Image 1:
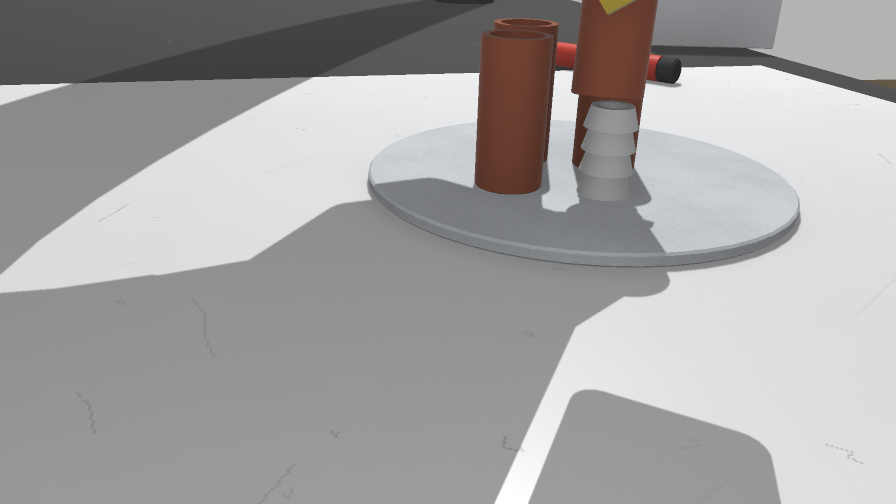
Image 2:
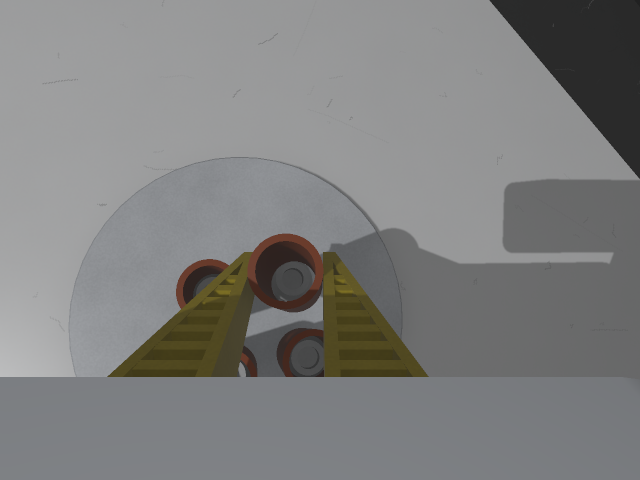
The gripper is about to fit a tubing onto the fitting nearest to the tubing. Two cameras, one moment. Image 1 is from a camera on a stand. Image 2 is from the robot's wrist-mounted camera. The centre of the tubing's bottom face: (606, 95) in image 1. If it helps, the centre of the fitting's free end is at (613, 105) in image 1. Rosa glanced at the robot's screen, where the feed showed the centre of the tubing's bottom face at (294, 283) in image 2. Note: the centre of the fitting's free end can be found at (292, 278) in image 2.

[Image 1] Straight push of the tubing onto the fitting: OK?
No. Swing the tubing's tail end 7° nearer to the camera, pivoting on its leading end. Shift the tubing 1.9 mm to the right. Then slide it straight on.

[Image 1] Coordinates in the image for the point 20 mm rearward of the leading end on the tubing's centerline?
(617, 14)

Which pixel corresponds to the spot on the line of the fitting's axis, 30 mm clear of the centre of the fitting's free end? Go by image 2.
(301, 268)

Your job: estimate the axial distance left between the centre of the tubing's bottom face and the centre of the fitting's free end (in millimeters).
2.3 mm

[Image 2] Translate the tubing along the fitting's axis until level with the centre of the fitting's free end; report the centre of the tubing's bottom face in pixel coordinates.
(293, 284)

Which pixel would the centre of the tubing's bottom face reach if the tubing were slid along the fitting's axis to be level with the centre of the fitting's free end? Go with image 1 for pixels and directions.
(605, 104)
